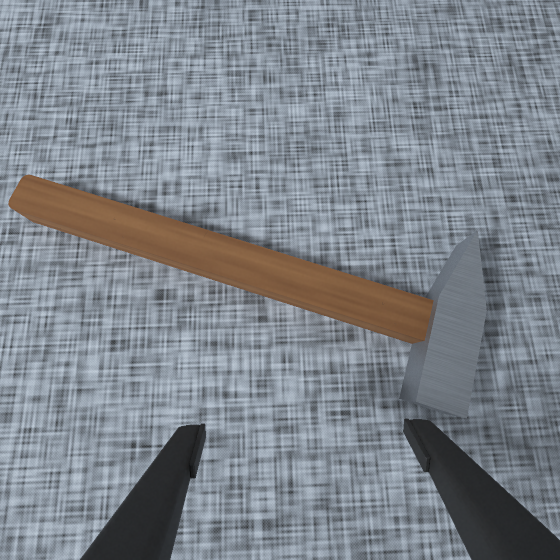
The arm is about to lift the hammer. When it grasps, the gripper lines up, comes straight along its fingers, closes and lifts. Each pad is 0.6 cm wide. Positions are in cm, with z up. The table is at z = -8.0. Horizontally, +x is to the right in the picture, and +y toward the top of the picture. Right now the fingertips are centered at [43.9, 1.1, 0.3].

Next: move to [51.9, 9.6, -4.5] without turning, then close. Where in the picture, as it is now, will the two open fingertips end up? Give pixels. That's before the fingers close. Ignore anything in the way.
[380, 245] and [508, 243]

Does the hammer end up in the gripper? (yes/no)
no
